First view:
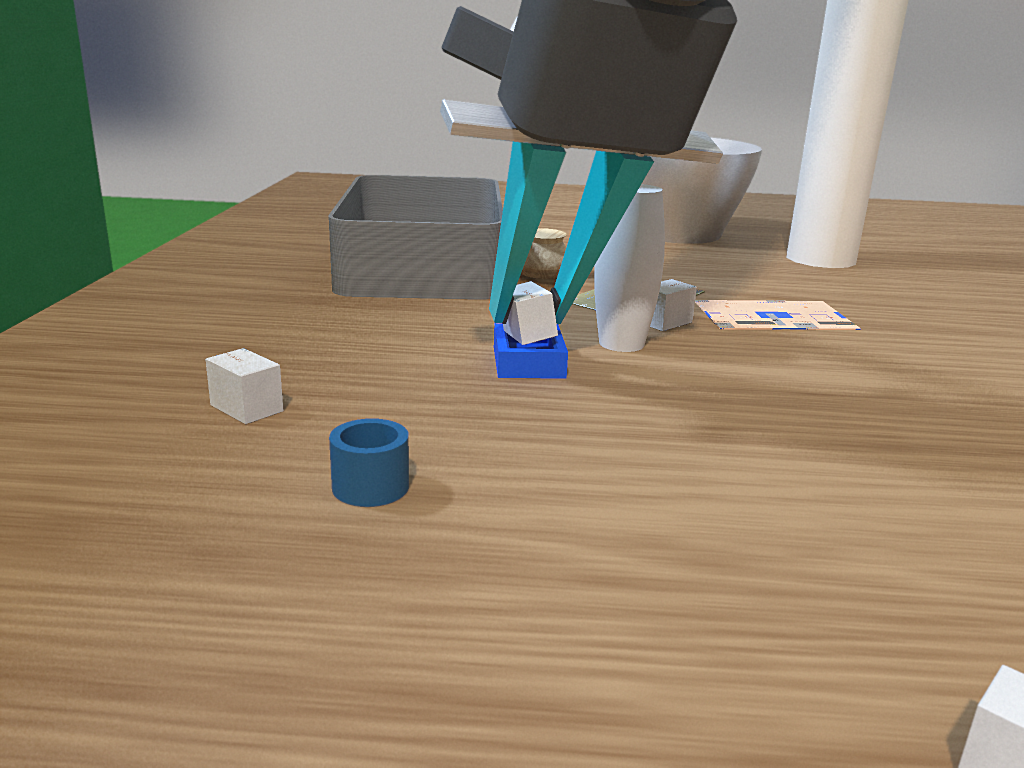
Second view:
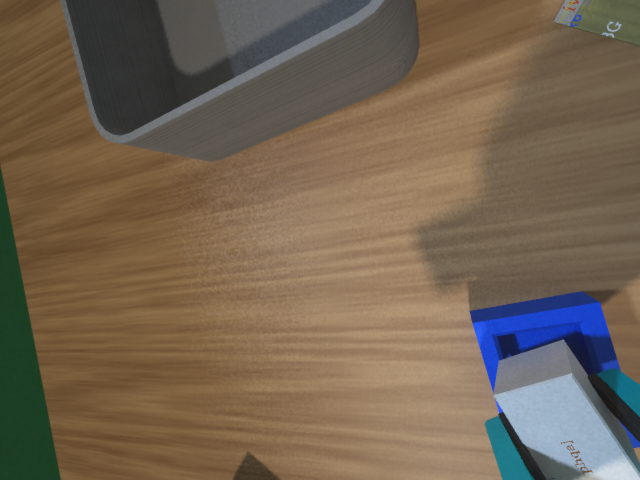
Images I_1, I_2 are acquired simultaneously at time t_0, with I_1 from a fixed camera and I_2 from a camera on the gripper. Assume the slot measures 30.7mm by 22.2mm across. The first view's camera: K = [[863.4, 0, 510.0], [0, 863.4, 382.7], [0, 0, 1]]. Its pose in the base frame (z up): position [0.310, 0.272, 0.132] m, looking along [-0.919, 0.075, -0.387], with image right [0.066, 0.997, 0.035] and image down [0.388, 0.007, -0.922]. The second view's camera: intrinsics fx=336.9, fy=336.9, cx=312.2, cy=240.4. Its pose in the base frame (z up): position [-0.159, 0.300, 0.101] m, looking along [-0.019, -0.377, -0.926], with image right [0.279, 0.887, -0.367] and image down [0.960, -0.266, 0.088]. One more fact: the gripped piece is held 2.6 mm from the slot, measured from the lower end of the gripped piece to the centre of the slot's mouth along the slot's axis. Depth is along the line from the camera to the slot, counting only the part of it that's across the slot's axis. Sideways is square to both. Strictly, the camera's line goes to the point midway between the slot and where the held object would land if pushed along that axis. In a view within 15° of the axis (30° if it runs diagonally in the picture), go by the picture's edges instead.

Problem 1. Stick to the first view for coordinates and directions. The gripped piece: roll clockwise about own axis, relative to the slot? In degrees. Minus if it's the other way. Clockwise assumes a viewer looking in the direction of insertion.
-16
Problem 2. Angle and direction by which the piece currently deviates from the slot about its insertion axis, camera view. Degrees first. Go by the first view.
16° counterclockwise
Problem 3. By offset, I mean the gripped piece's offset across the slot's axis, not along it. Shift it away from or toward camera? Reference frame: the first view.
Away
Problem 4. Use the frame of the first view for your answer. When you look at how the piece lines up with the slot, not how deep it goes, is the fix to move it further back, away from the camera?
Yes
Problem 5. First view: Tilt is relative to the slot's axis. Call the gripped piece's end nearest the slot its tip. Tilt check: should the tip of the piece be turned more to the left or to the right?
left
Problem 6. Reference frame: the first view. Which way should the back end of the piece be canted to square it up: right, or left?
It should be canted right.
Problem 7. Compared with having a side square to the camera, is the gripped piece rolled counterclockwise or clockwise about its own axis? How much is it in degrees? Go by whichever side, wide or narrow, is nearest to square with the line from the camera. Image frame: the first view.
18 degrees counterclockwise
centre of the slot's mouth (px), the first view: (529, 337)
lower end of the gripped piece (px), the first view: (530, 333)
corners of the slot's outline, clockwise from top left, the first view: (506, 326), (548, 327), (554, 348), (509, 347)
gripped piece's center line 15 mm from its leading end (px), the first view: (526, 305)
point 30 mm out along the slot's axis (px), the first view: (532, 279)
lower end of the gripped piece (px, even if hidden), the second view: (557, 392)
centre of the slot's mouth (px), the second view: (552, 381)
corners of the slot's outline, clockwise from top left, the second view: (497, 337), (581, 325), (612, 428), (525, 432)
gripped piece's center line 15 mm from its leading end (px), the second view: (562, 421)
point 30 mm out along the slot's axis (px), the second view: (592, 446)
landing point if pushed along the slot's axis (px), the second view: (554, 388)
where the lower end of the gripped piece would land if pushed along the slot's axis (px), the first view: (530, 338)
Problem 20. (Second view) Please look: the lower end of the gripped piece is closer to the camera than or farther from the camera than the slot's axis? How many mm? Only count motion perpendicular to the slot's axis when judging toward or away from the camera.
2.2 mm farther
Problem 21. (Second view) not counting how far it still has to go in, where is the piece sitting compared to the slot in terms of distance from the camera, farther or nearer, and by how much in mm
farther, 2.2 mm
